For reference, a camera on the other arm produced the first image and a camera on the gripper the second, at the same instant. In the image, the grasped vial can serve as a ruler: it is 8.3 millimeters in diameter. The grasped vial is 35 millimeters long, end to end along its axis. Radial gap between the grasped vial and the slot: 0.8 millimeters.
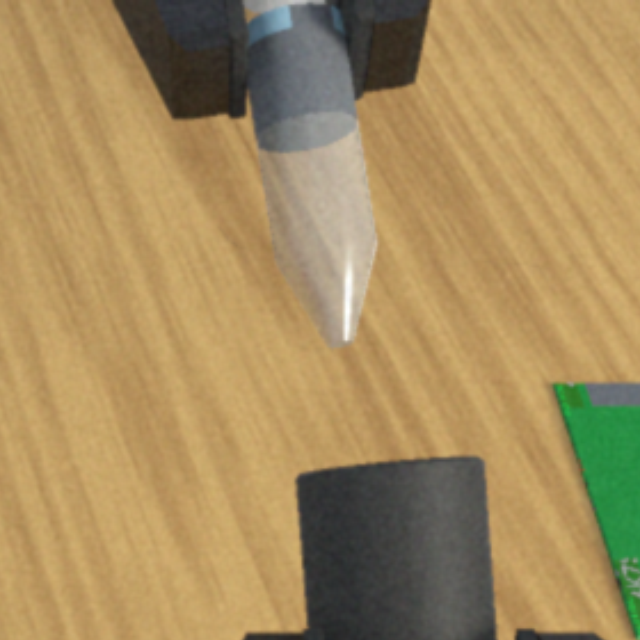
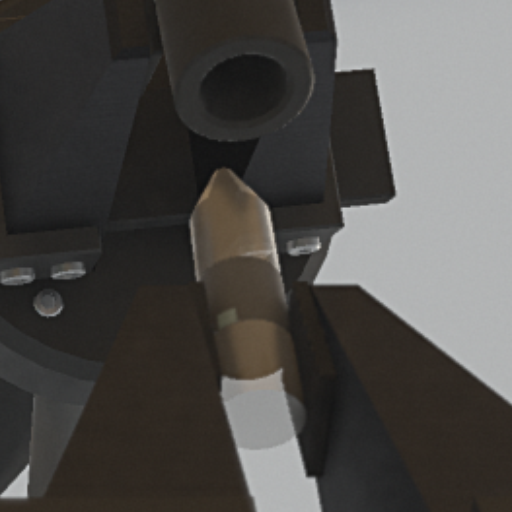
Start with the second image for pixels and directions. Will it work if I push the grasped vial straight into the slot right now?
Not yet. Tilt the grasped vial's rear end 2° right and 7° to the far side, pivoting on its tip. Shift the grasped vial 4.3 mm right and 1.9 mm to the near side. Then guide it straight in.
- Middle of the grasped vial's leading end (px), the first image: (340, 344)
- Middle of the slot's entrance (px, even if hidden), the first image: (388, 465)
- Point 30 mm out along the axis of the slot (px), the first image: (361, 96)
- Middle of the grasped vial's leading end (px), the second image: (223, 175)
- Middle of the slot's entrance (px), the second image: (244, 92)
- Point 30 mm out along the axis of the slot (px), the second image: (294, 298)
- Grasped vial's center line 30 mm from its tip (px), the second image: (253, 380)
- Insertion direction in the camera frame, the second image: [-0.07, -0.77, 0.64]
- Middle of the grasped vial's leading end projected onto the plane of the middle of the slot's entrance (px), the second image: (209, 113)
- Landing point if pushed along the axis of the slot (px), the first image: (349, 467)
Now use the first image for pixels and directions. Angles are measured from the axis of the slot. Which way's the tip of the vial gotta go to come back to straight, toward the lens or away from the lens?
Away
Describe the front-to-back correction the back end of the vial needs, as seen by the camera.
Leaning toward the camera
